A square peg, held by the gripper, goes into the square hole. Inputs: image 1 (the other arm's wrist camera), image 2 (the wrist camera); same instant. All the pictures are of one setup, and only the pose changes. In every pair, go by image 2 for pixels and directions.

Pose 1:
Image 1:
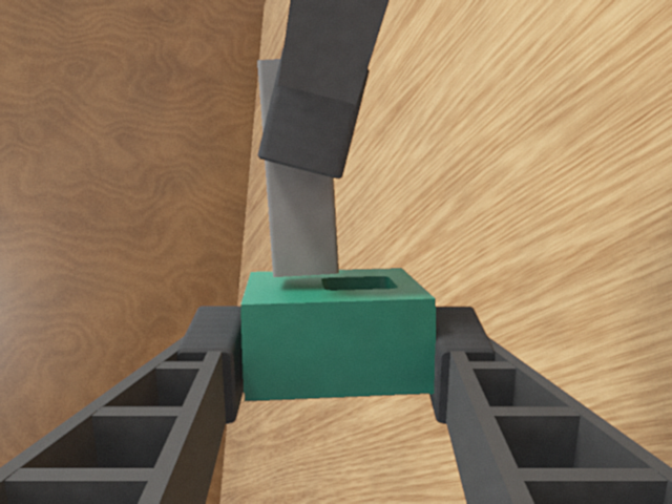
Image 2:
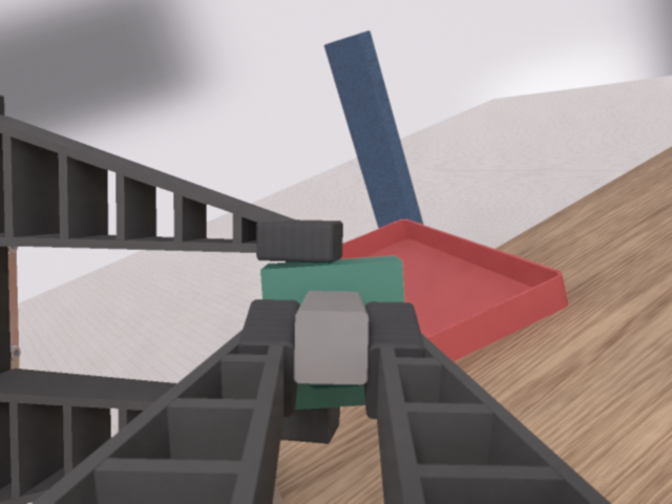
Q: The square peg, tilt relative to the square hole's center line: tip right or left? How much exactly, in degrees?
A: 0 degrees
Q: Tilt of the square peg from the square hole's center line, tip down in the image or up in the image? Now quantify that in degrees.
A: Down, 2 degrees
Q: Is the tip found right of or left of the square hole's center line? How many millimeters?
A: Left, 1 mm
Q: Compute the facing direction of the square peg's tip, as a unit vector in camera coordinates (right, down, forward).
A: [0.00, -0.03, 1.00]
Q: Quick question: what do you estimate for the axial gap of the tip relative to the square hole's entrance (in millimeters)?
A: 3 mm

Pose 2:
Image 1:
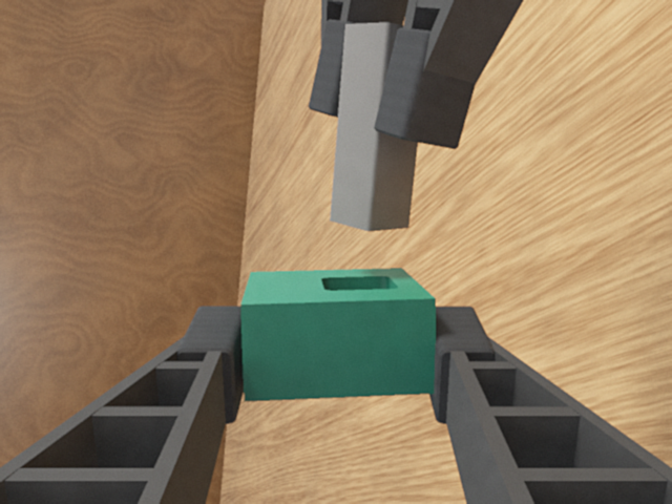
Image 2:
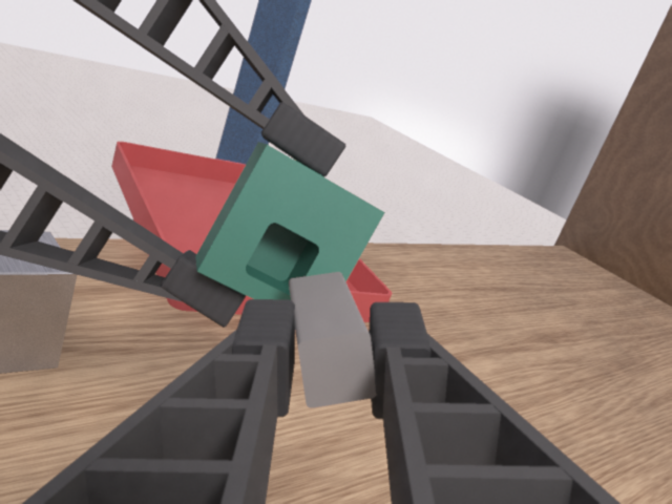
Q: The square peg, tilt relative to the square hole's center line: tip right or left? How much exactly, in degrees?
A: Right, 7 degrees
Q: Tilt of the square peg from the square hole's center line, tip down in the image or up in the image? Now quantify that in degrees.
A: Up, 2 degrees
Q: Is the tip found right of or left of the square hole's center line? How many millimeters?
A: Right, 7 mm
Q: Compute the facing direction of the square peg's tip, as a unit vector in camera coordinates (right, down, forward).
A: [-0.11, -0.23, 0.97]
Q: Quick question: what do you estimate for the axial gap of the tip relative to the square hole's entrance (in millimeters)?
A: 11 mm

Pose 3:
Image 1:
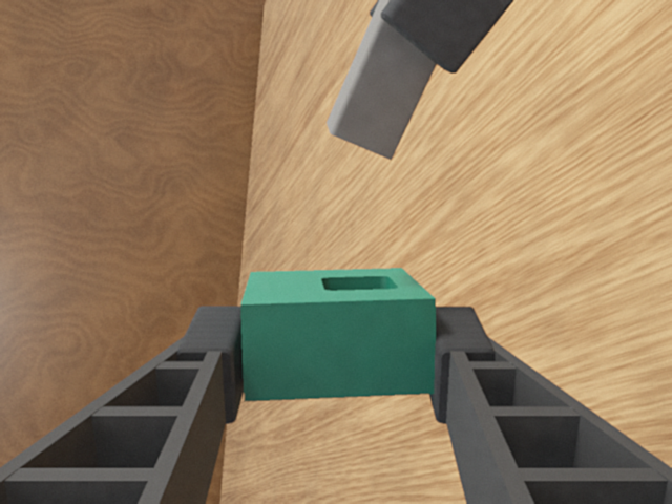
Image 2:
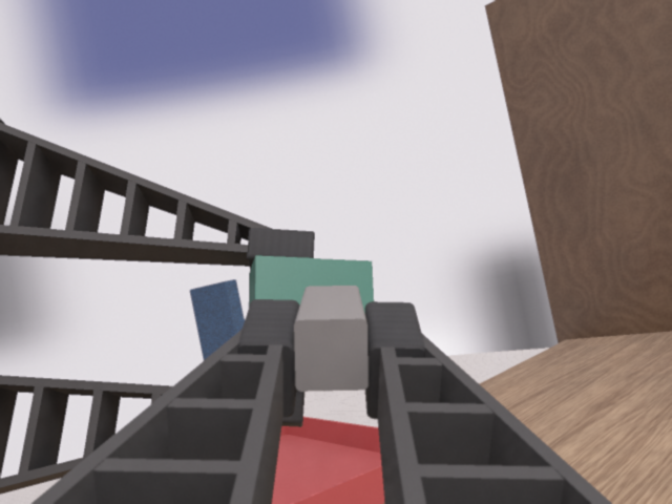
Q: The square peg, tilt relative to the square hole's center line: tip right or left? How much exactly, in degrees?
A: Right, 12 degrees
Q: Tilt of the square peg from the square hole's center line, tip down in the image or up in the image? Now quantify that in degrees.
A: Up, 24 degrees
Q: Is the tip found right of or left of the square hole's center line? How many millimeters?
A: Left, 2 mm
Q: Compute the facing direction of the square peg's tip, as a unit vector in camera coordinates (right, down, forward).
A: [0.00, -0.09, 1.00]
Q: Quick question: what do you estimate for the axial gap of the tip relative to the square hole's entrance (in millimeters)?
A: 28 mm

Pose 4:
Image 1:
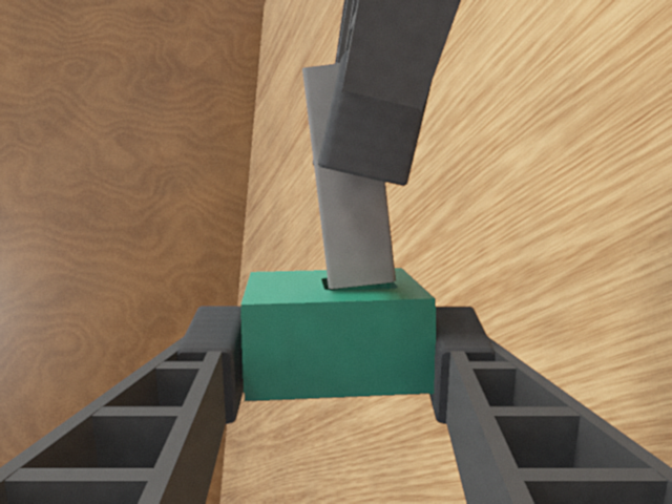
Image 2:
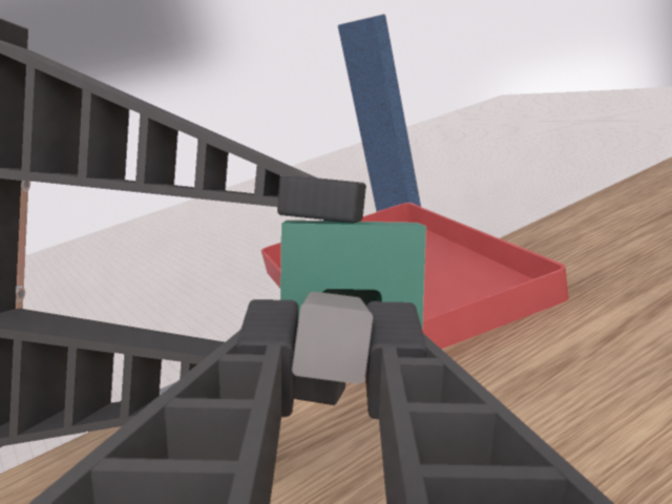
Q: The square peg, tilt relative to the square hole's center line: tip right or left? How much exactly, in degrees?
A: 0 degrees
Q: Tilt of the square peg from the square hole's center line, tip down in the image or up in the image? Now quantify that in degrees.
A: Down, 6 degrees
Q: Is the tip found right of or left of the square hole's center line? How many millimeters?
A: Left, 4 mm
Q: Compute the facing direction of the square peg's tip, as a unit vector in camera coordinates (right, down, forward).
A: [-0.01, 0.01, 1.00]
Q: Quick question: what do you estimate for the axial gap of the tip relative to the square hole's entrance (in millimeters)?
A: 2 mm

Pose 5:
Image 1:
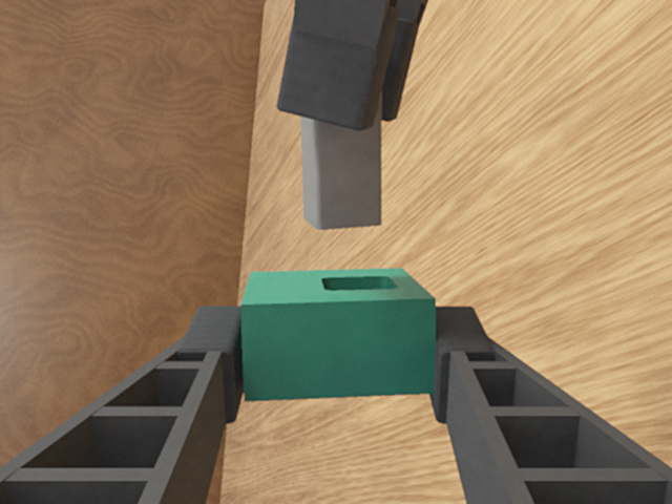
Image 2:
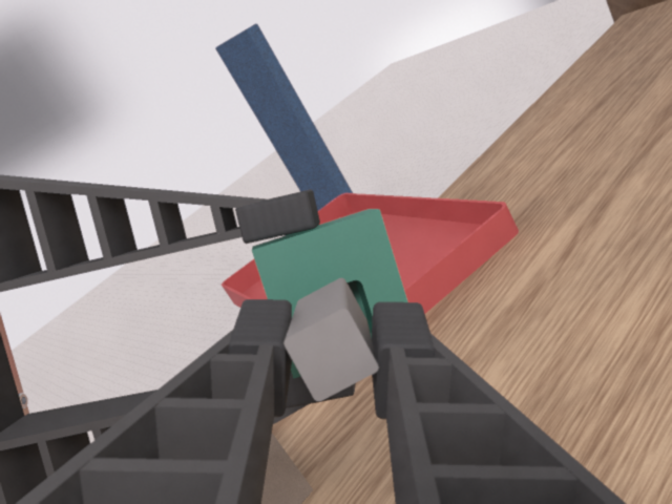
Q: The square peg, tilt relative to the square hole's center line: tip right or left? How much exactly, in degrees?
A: Right, 6 degrees
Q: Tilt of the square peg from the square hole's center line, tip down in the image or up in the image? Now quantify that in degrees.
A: Up, 1 degree
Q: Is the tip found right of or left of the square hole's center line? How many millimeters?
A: Left, 4 mm
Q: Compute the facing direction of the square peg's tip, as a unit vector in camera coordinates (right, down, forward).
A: [0.00, -0.09, 1.00]
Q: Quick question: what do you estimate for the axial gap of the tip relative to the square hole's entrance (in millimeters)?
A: 13 mm
